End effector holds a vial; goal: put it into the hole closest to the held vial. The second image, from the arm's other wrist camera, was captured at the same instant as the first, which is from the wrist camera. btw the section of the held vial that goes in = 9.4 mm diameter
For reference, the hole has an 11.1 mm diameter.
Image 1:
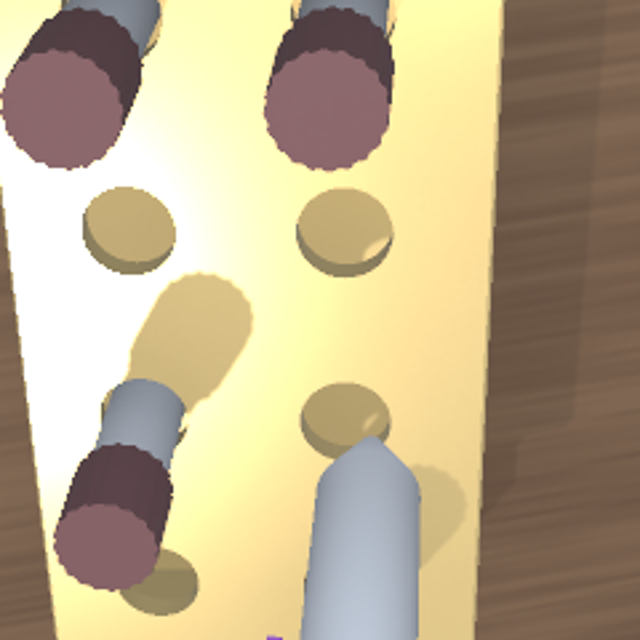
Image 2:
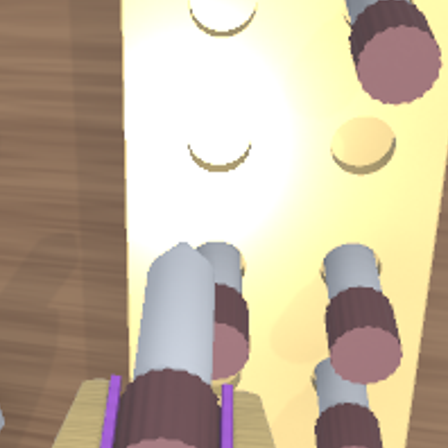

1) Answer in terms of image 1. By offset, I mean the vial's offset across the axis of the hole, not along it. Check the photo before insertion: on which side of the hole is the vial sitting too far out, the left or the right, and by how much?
The right, 5 mm
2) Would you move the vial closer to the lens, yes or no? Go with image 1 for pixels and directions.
Yes
